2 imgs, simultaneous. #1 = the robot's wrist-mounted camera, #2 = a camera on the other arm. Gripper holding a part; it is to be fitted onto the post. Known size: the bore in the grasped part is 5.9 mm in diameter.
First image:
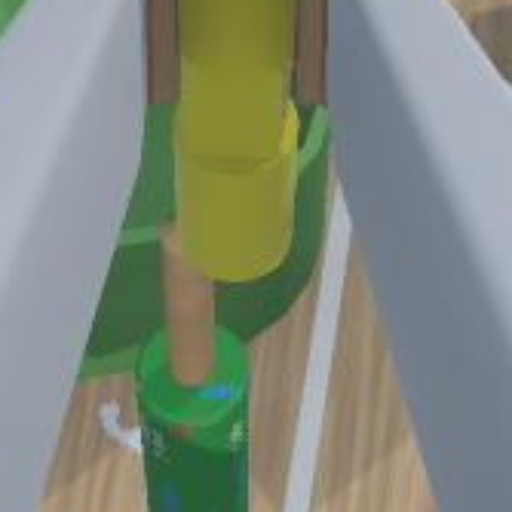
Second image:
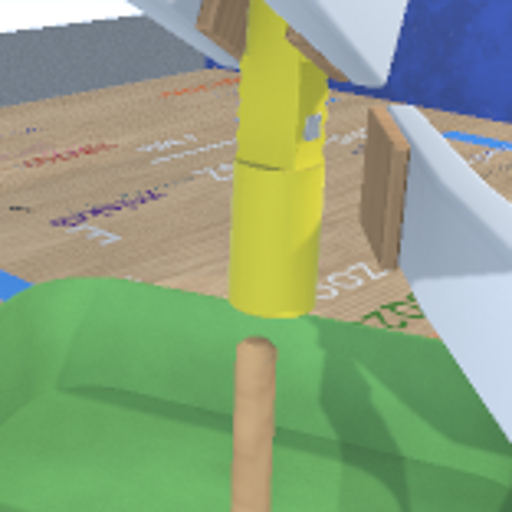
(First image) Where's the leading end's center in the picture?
(234, 231)
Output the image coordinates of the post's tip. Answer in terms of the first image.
(186, 226)
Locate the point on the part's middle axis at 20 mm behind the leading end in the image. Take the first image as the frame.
(235, 114)
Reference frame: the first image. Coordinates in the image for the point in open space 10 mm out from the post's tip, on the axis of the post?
(183, 175)
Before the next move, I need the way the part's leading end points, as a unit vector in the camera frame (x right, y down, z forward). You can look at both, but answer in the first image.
[0.00, 0.67, 0.75]
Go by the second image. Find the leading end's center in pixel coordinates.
(271, 302)
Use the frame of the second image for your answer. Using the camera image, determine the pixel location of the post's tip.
(256, 340)
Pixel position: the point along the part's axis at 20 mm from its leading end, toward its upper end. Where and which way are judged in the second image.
(280, 150)
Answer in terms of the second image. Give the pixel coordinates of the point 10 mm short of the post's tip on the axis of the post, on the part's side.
(259, 272)
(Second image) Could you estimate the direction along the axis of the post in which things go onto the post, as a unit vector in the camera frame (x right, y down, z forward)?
[0.00, 0.97, 0.25]
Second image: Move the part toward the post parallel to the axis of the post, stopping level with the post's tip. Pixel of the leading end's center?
(268, 365)
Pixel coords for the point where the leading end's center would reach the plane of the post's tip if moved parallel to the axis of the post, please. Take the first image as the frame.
(234, 275)
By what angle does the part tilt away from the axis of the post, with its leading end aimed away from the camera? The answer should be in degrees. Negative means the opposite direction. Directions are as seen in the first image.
-1
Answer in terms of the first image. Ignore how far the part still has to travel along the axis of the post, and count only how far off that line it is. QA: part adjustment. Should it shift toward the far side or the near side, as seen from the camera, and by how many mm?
Far side, 5.8 mm
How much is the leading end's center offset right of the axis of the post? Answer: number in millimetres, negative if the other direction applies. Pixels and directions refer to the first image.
4.9
